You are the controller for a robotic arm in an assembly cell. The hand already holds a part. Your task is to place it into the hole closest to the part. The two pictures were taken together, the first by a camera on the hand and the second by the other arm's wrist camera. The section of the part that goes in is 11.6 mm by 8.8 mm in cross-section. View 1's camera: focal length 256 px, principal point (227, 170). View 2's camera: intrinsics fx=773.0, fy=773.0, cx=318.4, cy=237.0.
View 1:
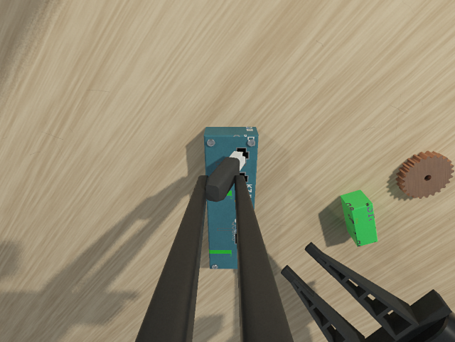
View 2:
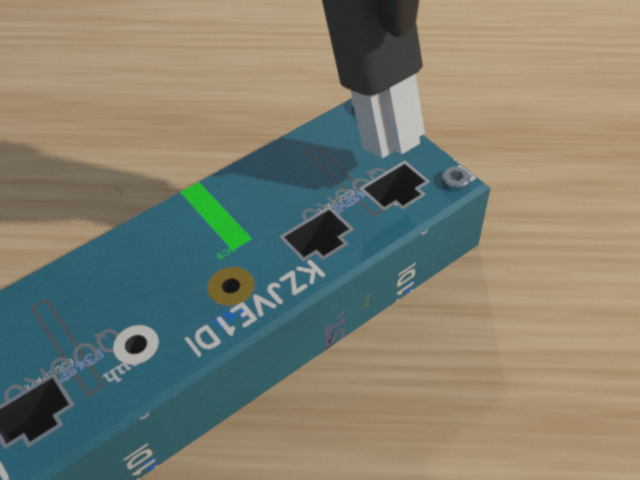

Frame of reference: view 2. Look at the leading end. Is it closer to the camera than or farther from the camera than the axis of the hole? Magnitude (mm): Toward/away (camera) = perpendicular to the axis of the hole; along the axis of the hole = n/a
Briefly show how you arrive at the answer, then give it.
View 2: leading end at (393, 142), hole at (394, 185)
View 1: leading end at (238, 158), hole at (241, 155)
Let g be the gap along the axis, d the offset away from view 2's camera, and s the offset to the right in view 2
s ≈ -0.8 mm
In view 2 it looks 9.0 mm out along the axis: 0.68 g + 0.73 d = 9.0
In view 1 it looks 2.3 mm out along the axis: 0.4 g - 0.72 d - 0.57 s = 2.3
Solving: g = 10.0 mm, d = 3.0 mm
Final answer: farther, 3.0 mm
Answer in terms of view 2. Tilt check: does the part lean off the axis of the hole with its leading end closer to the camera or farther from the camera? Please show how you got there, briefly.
If it were straight, the part would be seen about 46° from end-on
It's seen about 61° from end-on
Its tail end leans 61 - 46 = 15° farther from the camera, so its leading end points closer to the camera
Final answer: closer
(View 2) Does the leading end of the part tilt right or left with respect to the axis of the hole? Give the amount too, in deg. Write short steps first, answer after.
Leading end at (393, 142)
30 mm back along its center line: (368, 4)
If it were straight, that would be at (401, 21)
The difference has a component of 35.3 px left
At about 5.44 px/mm, that's 35.3 / 5.44 = 6.5 mm
Its tail end leans asin(6.5 / 30) = 13° that way, so its leading end points right
Final answer: right, 13 deg
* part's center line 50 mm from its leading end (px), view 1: (214, 191)
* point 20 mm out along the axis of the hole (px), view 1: (242, 166)
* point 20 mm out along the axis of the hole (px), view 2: (399, 116)
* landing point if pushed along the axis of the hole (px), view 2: (391, 174)
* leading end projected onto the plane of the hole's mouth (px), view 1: (237, 153)
